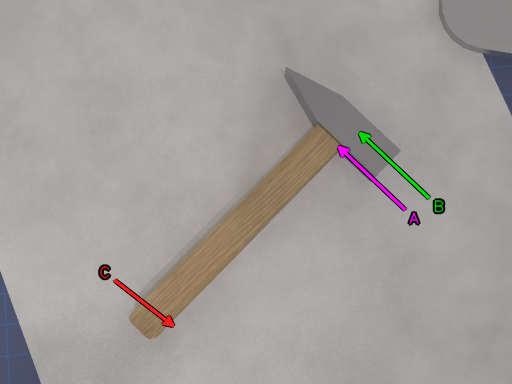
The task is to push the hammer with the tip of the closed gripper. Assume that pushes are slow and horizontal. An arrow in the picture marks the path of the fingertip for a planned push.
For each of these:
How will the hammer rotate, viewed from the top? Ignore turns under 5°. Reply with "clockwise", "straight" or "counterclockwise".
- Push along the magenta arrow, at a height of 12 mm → straight
